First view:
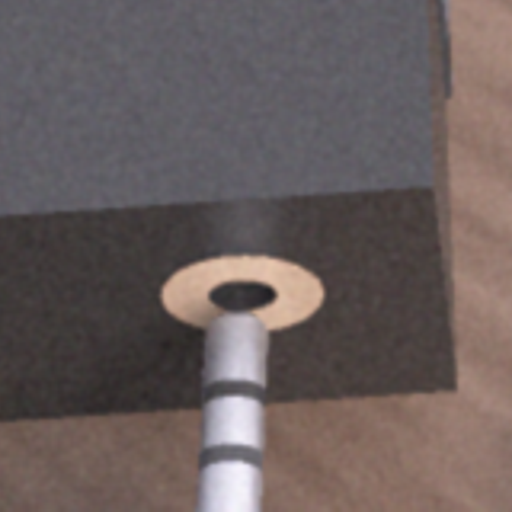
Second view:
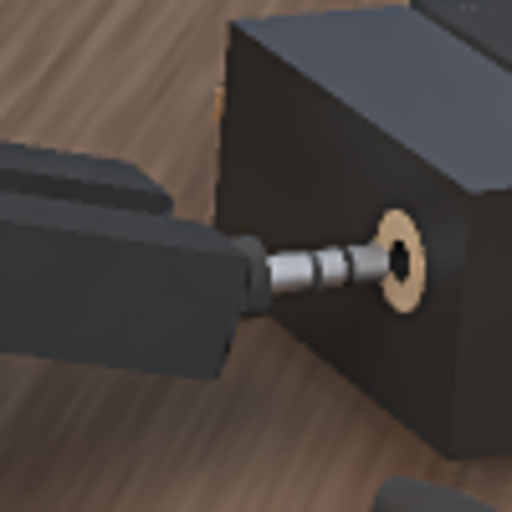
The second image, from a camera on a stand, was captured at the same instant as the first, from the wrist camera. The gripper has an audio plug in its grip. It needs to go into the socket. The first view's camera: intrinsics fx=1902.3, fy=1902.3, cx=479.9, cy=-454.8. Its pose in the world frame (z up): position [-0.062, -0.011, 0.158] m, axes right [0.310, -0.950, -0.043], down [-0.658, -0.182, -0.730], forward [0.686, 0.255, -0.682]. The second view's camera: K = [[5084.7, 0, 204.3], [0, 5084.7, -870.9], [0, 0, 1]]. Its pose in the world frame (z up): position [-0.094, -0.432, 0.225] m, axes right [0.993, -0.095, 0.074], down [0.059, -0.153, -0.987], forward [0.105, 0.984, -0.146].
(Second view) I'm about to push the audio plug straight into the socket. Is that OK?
Yes. It's lined up and straight, so push it straight in.
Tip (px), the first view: (237, 319)
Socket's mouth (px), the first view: (243, 295)
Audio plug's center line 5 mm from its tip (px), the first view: (233, 406)
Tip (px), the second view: (385, 261)
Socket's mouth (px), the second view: (400, 260)
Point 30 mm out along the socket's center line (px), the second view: (114, 293)
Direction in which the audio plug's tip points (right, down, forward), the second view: [0.89, 0.00, 0.45]
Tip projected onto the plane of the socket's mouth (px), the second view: (398, 260)
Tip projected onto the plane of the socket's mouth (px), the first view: (238, 295)
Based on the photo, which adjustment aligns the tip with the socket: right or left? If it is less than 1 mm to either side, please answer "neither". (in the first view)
neither
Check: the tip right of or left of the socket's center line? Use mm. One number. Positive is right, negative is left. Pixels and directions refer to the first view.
-0.3
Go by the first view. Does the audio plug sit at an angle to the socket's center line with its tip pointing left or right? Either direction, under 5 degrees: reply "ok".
ok
